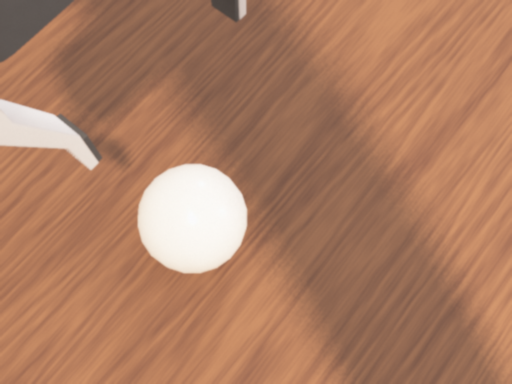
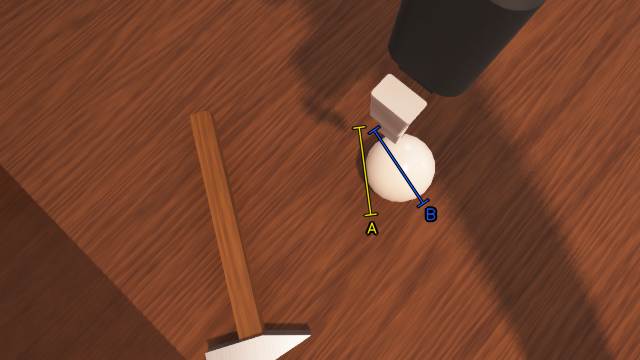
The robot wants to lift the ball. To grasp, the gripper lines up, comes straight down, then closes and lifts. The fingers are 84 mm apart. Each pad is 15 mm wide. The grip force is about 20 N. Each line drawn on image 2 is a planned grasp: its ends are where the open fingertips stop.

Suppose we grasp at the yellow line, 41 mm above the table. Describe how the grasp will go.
It slips out as the fingers close.
